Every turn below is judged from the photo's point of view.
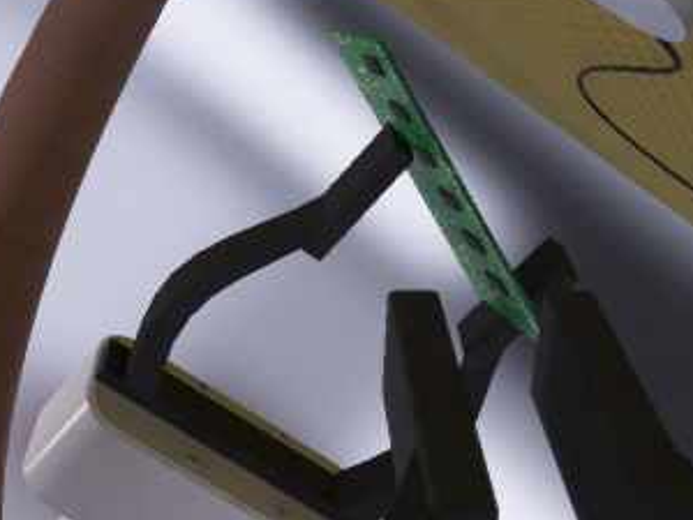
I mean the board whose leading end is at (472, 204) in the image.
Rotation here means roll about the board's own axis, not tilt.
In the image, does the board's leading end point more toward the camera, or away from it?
Toward
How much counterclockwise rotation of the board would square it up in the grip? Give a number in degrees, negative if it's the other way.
23
